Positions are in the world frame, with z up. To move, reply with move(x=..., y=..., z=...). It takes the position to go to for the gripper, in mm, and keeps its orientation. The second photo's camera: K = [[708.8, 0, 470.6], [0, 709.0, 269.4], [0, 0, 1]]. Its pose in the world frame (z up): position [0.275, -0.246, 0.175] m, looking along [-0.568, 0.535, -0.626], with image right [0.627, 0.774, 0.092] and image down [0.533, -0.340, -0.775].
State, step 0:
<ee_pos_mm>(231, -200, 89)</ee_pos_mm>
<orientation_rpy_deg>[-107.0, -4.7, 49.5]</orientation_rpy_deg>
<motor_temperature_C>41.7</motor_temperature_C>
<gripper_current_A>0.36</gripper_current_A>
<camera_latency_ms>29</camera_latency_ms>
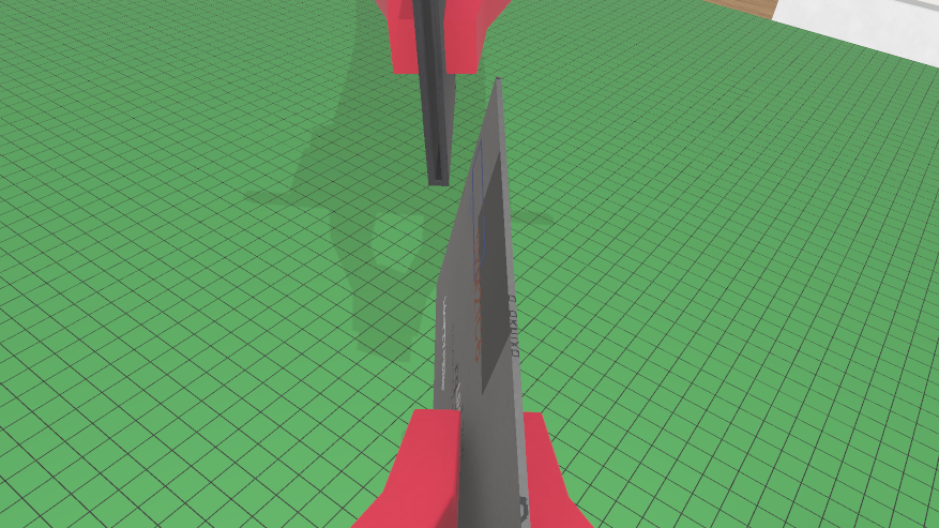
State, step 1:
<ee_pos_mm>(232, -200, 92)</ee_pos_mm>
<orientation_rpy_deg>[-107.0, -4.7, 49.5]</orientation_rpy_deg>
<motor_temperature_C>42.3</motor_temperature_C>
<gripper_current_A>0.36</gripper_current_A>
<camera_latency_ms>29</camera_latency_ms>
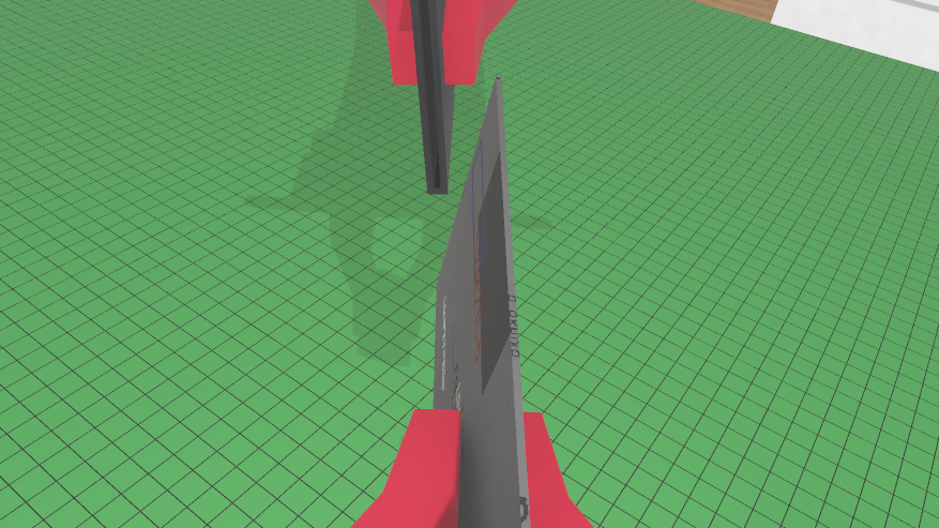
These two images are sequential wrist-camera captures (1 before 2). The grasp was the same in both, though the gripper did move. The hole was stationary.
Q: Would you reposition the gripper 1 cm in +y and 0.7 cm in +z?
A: move(x=232, y=-190, z=99)

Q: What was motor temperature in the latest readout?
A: 42.3 C

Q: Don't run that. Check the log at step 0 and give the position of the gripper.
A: (231, -200, 89)
